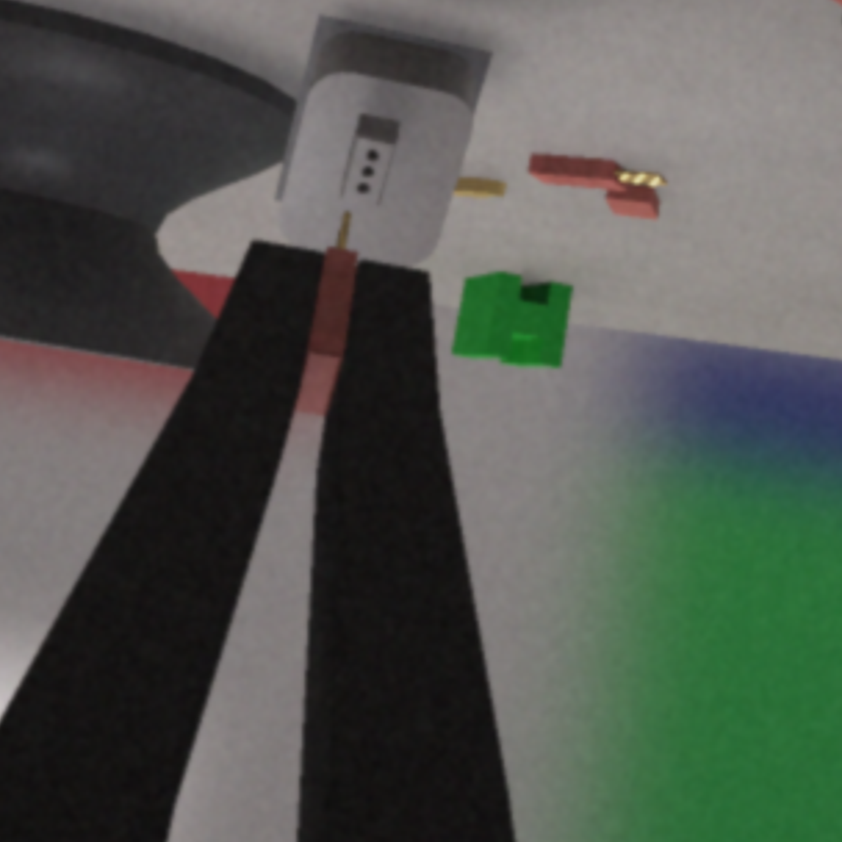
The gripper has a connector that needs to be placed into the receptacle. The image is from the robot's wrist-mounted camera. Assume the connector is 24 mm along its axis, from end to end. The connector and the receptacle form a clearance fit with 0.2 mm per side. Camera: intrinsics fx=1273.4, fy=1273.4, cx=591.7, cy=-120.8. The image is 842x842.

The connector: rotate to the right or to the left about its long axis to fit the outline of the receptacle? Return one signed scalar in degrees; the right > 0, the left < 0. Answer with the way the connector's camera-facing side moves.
0

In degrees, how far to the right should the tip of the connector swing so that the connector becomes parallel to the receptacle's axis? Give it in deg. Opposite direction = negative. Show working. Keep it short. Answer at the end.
Tip at (342, 231)
20 mm back along its center line: (321, 358)
If it were straight, that would be at (321, 358)
The difference has a component of 0.0 px to the left
At about 9.76 px/mm, that's 0.0 / 9.76 = 0.0 mm
Its back end leans asin(0.0 / 20) = 0° that way
Answer: 0

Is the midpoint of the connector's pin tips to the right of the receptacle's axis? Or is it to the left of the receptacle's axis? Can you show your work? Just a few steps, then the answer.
Tip at (342, 231), receptacle at (368, 172)
Gap along the axis ≈ 8.0 mm
Pushed straight in, it lands at (350, 188)
Its miss has a component of 15.1 px to the left
Scale that way ≈ 8.19 px/mm
Offset = 15.1 / 8.19 = 1.8 mm
Answer: Left

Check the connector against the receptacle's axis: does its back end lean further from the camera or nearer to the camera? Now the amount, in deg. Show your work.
Tip at (342, 231)
20 mm back along its center line: (321, 358)
If it were straight, that would be at (321, 358)
The difference has a component of 0.0 px nearer to the camera
At about 7.33 px/mm, that's 0.0 / 7.33 = 0.0 mm
Its back end leans asin(0.0 / 20) = 0° that way
Answer: 0 deg

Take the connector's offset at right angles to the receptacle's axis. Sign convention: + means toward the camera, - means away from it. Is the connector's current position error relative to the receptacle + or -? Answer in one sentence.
The error is -.
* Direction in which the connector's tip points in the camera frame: [-0.07, -0.41, 0.91]
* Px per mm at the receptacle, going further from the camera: 6.7
